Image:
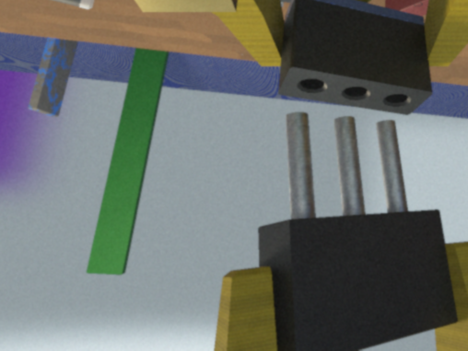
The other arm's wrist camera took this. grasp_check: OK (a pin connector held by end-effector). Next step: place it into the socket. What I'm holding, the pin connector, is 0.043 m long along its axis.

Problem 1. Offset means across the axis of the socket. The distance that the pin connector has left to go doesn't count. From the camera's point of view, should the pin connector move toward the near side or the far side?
Toward the far side.

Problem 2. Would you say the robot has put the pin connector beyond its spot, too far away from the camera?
No

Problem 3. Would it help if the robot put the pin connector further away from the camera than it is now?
Yes

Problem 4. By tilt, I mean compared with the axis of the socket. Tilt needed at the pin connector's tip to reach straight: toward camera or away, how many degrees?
Away, 10°

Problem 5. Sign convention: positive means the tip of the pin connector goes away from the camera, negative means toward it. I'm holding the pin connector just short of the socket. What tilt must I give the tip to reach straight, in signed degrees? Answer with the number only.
10

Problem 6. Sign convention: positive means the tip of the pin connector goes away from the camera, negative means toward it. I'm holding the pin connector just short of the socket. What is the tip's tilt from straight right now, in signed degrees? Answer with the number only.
-10

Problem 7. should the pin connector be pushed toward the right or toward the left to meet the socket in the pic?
toward the right

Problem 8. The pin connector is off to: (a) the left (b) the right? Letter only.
a

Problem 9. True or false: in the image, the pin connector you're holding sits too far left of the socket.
True

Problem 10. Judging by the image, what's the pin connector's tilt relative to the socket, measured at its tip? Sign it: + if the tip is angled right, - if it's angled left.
-6°
